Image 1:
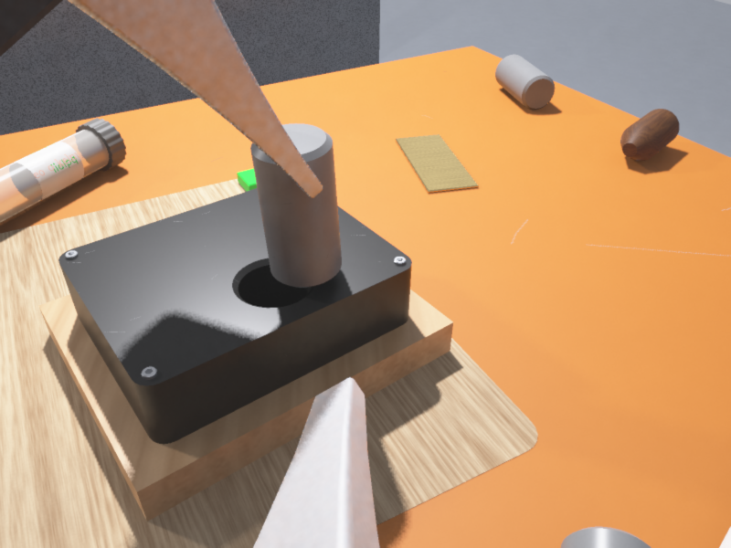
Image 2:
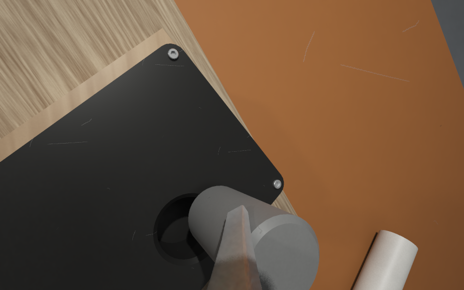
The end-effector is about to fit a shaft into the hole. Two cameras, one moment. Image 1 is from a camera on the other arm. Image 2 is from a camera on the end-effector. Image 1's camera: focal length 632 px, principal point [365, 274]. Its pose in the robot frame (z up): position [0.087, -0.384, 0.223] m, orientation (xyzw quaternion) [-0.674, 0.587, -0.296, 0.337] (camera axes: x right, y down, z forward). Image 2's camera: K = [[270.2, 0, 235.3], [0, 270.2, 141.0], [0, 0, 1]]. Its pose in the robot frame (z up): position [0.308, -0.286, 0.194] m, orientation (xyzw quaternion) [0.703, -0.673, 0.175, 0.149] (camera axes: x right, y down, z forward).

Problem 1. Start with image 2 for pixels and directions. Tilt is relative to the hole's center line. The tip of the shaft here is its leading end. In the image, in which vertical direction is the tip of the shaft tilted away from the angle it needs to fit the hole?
Up
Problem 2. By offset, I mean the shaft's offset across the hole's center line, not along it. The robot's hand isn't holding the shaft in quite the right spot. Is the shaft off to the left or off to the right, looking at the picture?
It's off to the right.
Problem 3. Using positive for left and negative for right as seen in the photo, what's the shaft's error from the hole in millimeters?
-12 mm
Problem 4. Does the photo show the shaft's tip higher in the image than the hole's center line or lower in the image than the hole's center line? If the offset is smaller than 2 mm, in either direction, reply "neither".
higher
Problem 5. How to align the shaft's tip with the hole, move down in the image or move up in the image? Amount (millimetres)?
down, 6 mm
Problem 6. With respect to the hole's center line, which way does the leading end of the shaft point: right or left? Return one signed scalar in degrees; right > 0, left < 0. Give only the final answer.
2
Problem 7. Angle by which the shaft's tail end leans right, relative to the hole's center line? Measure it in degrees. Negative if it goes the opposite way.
-2
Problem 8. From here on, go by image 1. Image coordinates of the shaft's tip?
[306, 268]
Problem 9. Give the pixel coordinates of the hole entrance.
[274, 281]
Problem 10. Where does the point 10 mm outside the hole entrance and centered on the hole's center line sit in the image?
[272, 260]
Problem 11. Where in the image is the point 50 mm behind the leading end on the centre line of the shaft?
[292, 151]
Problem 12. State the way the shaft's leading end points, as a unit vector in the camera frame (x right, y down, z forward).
[0.04, 0.78, 0.62]
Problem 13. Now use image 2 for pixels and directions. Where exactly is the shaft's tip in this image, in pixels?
[216, 214]
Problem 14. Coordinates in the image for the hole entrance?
[189, 229]
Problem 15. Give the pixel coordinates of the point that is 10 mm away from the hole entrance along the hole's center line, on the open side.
[197, 235]
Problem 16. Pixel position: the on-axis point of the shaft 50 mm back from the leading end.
[276, 259]
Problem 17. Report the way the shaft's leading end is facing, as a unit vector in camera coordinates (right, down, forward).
[-0.41, -0.01, 0.91]
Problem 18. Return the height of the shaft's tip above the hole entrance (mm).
3 mm
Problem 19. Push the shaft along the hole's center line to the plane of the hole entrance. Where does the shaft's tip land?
[214, 213]
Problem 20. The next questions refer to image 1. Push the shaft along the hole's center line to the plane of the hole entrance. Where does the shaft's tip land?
[307, 274]
